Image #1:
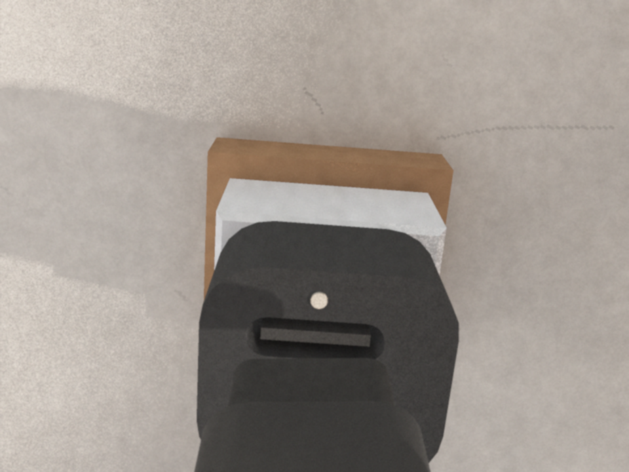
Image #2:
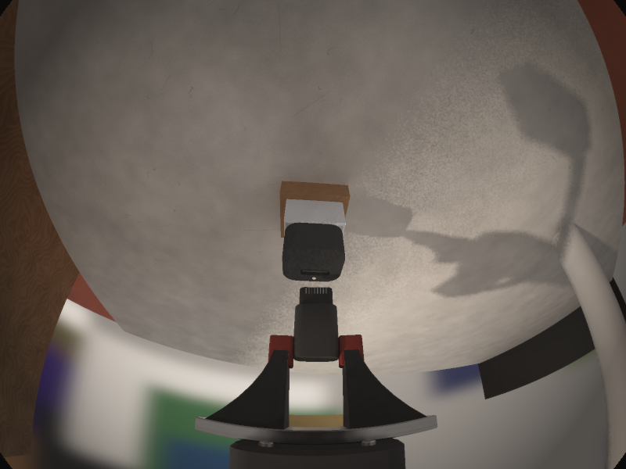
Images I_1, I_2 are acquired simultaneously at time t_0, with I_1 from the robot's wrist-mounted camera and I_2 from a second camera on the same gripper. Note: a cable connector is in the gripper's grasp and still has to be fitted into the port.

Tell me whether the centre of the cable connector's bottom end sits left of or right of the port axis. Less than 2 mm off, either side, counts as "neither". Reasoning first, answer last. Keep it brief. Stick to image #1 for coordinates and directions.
Leading end at (311, 377), port at (315, 340)
Gap along the axis ≈ 10.1 mm
Pushed straight in, it lands at (311, 333)
Its miss has a component of 4.1 px left
Scale that way ≈ 8.16 px/mm
Offset = 4.1 / 8.16 = 0.5 mm
Final answer: neither
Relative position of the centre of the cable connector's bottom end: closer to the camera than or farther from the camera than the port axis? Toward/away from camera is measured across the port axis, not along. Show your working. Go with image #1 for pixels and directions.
Image #1: leading end at (311, 377), port at (315, 340)
Image #2: leading end at (316, 289), port at (314, 272)
Let g be the gap along the axis, d the offset away from image #1's camera, and s the offset to the right in image #1
s ≈ -0.5 mm
In image #1 it looks 4.0 mm out along the axis: 0.47 g + 0.88 d + 0.01 s = 4.0
In image #2 it looks 8.9 mm out along the axis: 0.83 g - 0.56 d - 0.01 s = 8.9
Solving: g = 10.1 mm, d = -0.9 mm
Final answer: Closer
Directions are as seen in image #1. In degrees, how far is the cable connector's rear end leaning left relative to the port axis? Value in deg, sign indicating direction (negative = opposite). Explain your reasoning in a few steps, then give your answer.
Leading end at (311, 377)
10 mm back along its center line: (311, 436)
If it were straight, that would be at (310, 433)
The difference has a component of 1.0 px right
At about 10.46 px/mm, that's 1.0 / 10.46 = 0.1 mm
Its rear end leans asin(0.1 / 10) = 1° that way, so its leading end points left
Final answer: -1
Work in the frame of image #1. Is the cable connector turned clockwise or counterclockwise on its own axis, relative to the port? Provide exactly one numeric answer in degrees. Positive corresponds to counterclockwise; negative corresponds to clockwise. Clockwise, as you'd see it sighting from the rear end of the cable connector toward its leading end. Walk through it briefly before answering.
Across its leading end, its midline runs from (234, 377) to (388, 377)
Matched to the port, that would run from (234, 372) to (387, 382)
So it's rolled about 4° counterclockwise
Final answer: 4
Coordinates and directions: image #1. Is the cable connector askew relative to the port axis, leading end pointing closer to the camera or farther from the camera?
Closer
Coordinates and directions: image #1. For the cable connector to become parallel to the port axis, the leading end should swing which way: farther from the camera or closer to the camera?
Farther
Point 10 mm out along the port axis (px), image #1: (315, 384)
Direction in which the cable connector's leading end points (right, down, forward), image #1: [-0.01, -0.37, 0.93]
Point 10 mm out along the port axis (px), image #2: (315, 288)
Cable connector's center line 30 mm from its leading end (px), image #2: (316, 343)
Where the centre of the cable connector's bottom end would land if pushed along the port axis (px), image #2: (315, 273)
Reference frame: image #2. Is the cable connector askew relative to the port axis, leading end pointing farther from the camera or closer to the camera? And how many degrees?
Farther, 2 degrees
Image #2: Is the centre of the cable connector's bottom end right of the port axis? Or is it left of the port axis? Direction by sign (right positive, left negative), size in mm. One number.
0.5
